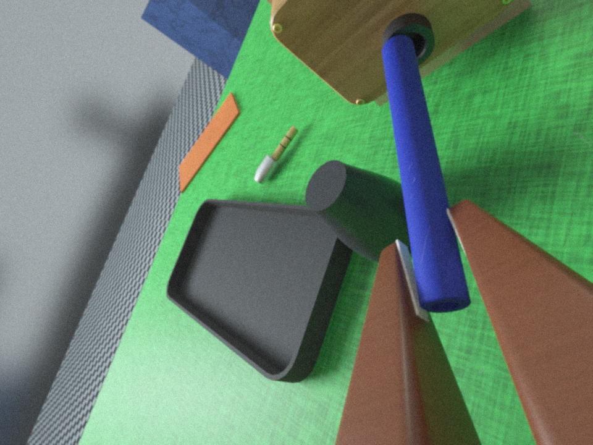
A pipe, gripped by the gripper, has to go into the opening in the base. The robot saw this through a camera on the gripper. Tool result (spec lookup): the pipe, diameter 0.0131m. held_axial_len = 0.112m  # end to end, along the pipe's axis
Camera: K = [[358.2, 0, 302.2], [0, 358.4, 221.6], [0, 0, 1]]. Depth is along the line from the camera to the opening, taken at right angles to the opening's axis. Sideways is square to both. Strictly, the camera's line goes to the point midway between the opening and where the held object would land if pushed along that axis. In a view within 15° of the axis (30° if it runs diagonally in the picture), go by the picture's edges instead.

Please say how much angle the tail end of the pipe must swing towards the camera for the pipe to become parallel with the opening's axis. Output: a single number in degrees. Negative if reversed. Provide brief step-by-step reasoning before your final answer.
Leading end at (397, 49)
50 mm back along its center line: (413, 135)
If it were straight, that would be at (413, 136)
The difference has a component of 0.7 px nearer to the camera
At about 1.88 px/mm, that's 0.7 / 1.88 = 0.4 mm
Its tail end leans asin(0.4 / 50) = 0° that way
=> 0
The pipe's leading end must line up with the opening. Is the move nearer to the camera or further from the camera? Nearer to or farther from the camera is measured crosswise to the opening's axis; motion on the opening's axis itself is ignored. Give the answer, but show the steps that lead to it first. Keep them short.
Leading end at (397, 49), opening at (408, 48)
Gap along the axis ≈ 1.1 mm
Pushed straight in, it lands at (397, 48)
Its miss has a component of 4.0 px nearer to the camera
Scale that way ≈ 2.02 px/mm
Offset = 4.0 / 2.02 = 2.0 mm
=> Further
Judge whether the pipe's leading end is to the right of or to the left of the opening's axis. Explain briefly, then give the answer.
Leading end at (397, 49), opening at (408, 48)
Gap along the axis ≈ 1.1 mm
Pushed straight in, it lands at (397, 48)
Its miss has a component of 11.4 px to the left
Scale that way ≈ 2.49 px/mm
Offset = 11.4 / 2.49 = 4.6 mm
=> Left
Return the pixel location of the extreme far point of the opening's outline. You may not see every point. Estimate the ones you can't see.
(411, 61)
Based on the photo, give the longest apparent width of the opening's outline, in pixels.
34
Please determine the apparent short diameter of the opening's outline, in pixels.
26
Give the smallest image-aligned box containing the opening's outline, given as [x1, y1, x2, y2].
[393, 33, 425, 62]
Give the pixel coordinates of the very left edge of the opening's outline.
(393, 53)
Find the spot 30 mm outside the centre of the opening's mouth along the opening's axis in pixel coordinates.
(418, 96)
